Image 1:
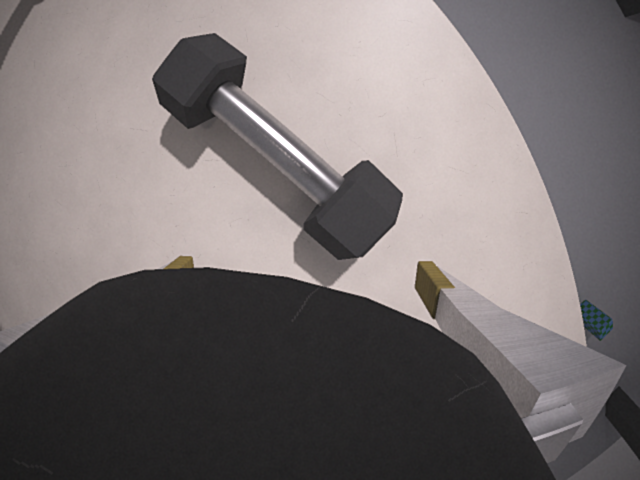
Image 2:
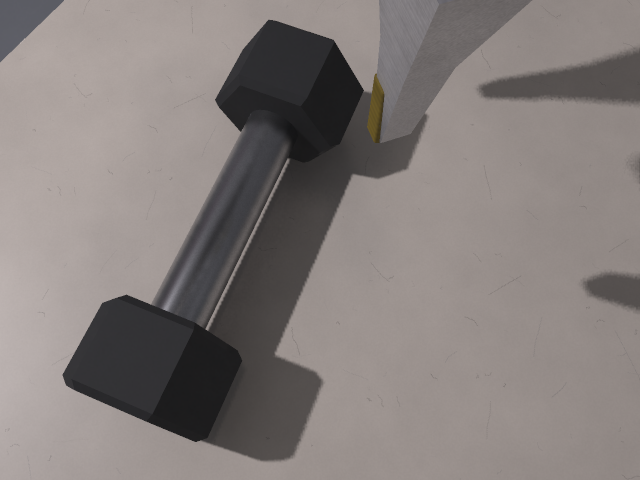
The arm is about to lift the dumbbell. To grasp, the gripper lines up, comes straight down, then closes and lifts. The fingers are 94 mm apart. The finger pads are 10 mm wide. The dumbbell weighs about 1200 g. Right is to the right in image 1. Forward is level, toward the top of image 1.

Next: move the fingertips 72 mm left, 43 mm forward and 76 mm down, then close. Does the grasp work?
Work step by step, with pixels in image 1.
Open fingertips: [144, 167] and [271, 160]
Their height above the table: 32 mm
Way in: a finger hits the dumbbell at [279, 151].
Answer: No
